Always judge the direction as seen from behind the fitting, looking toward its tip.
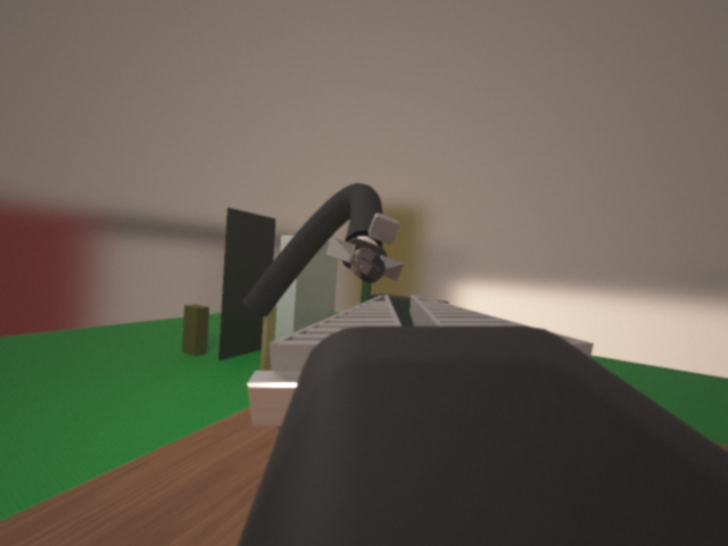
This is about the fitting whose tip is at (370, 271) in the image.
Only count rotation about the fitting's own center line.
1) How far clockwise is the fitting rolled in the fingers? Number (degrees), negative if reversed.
-14
